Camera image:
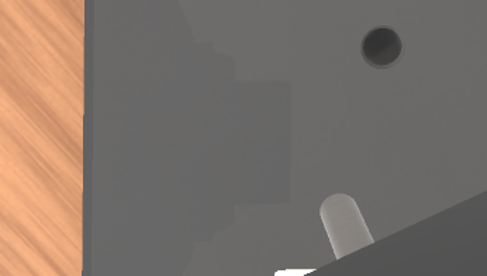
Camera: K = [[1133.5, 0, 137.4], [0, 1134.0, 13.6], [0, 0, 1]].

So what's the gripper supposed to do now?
Swing the held rod's rear end 2.5 deg up in the image, pivoting on its tip. Shift the held rod 12 mm right and 10 mm up in the image. Then slide it straight in.
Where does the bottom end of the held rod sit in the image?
(338, 211)
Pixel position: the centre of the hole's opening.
(383, 47)
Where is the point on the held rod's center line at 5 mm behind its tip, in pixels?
(346, 230)
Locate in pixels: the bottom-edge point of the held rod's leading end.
(338, 228)
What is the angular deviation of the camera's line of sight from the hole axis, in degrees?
18.0 deg
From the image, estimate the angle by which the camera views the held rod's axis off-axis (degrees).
25.7 deg
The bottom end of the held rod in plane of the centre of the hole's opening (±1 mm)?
No
